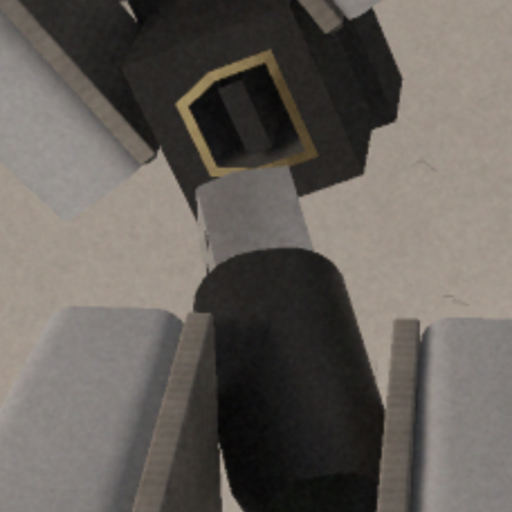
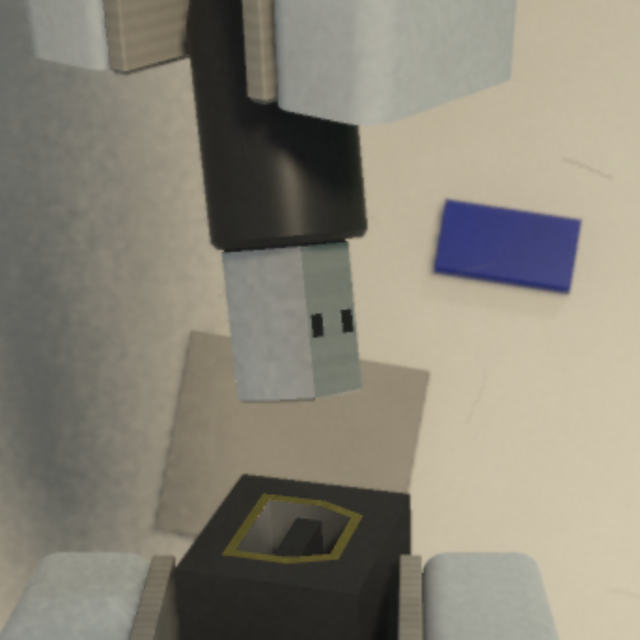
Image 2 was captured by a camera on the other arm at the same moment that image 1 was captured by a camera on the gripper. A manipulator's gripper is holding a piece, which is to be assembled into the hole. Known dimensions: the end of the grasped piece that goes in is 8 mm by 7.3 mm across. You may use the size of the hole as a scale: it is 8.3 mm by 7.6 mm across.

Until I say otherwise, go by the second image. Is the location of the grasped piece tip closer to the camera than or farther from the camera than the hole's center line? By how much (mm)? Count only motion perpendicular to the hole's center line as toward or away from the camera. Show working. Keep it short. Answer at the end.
The second image: leading end at (305, 396), hole at (296, 530)
The first image: leading end at (242, 209), hole at (244, 121)
Let g be the gap along the axis, d the offset away from the second image's camera, and s the offset to the right in the second image
s ≈ 1.4 mm
In the second image it looks 10.7 mm out along the axis: 0.86 g + 0.52 d = 10.7
In the first image it looks 2.1 mm across the axis (right is positive): 0.88 d - 0.48 s = 2.1
Solving: g = 10.5 mm, d = 3.2 mm
Answer: Farther, 3.2 mm
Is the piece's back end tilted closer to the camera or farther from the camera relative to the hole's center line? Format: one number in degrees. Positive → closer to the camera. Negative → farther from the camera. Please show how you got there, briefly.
If it were straight, the piece would be seen about 64° from end-on
It's seen about 84° from end-on
Its back end leans 84 - 64 = 20° farther from the camera, so its leading end points closer to the camera
Answer: -20
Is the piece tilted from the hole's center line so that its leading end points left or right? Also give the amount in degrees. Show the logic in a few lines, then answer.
Leading end at (305, 396)
20 mm back along its center line: (279, 138)
If it were straight, that would be at (290, 150)
The difference has a component of 10.5 px left
At about 13.29 px/mm, that's 10.5 / 13.29 = 0.8 mm
Its back end leans asin(0.8 / 20) = 2° that way, so its leading end points right
Answer: Right, 2°
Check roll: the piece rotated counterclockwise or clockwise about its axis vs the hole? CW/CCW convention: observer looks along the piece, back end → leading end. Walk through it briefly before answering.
Across its leading end, its midline runs from (272, 396) to (339, 396)
Matched to the hole, that would run from (262, 398) to (348, 393)
So it's rolled about 23° clockwise
Answer: Clockwise
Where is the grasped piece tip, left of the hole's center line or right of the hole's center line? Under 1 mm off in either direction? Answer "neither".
Right
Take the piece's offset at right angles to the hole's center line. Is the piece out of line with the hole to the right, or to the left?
right
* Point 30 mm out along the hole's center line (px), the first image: (191, 277)
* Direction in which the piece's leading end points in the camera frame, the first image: [-0.23, -0.68, 0.69]
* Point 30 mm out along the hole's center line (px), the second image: (273, 173)
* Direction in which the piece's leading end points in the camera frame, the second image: [0.09, 0.97, 0.22]
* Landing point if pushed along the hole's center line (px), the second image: (311, 509)
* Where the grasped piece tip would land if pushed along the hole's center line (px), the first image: (258, 158)
